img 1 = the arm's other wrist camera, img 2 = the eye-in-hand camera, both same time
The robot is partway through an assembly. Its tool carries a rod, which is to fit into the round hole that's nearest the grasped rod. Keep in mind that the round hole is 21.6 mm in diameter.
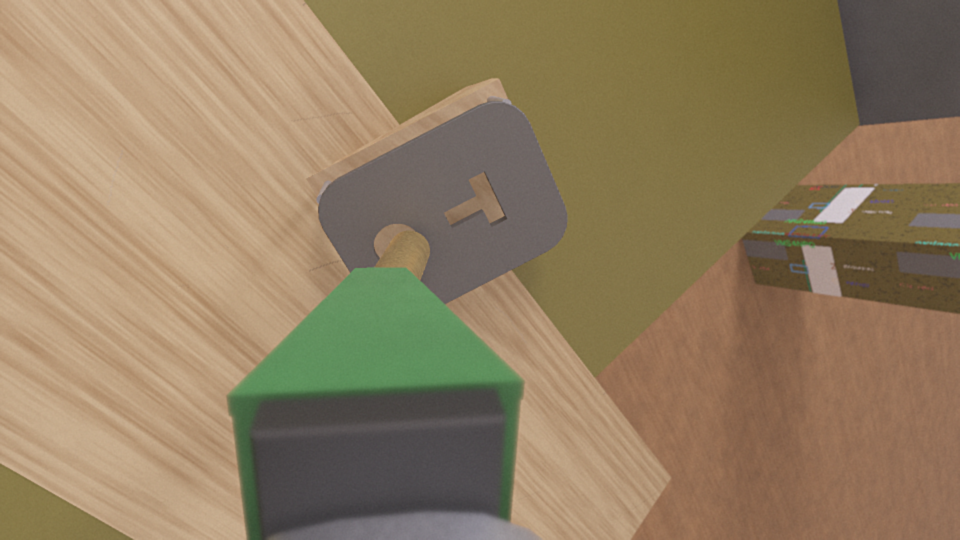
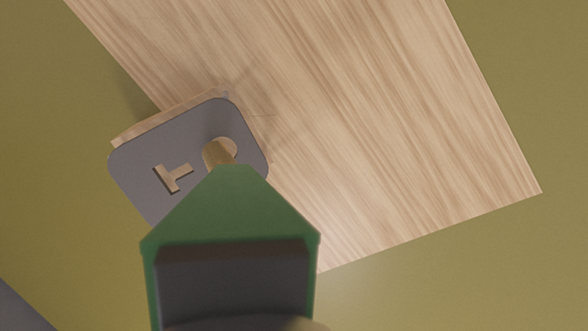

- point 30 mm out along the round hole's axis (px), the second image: x=221, y=164
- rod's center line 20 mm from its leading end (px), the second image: x=219, y=161
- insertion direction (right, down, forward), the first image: [-0.17, -0.34, 0.93]
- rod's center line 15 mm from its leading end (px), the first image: x=404, y=260
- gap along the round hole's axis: 5.1 mm
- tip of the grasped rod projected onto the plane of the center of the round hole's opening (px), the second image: x=215, y=150
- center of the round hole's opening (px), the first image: x=397, y=246
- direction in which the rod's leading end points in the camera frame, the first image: [0.03, -0.33, 0.94]

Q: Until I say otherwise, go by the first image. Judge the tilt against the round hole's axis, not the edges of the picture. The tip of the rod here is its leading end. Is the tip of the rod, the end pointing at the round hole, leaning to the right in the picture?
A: Yes

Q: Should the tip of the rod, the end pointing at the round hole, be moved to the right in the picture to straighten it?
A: No
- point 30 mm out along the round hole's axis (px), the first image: x=400, y=268
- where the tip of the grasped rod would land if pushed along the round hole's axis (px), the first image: x=409, y=246
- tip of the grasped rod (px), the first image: x=409, y=250
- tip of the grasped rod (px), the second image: x=214, y=152
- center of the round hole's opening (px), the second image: x=222, y=150
